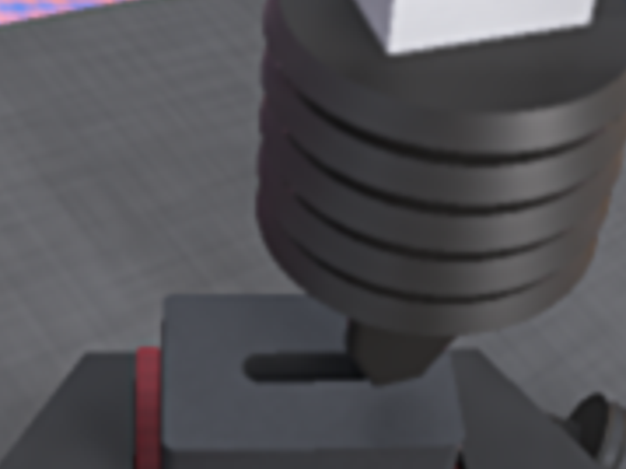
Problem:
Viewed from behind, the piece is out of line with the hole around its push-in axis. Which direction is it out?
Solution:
Counterclockwise
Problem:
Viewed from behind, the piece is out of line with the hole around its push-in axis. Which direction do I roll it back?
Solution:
Clockwise
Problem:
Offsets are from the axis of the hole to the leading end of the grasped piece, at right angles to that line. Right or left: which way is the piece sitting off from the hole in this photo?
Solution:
right
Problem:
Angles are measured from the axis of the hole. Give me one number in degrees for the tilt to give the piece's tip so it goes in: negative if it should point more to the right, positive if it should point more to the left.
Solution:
+2°
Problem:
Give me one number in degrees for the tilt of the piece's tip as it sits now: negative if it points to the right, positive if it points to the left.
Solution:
-2°
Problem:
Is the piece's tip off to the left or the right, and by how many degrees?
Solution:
The right, 2°
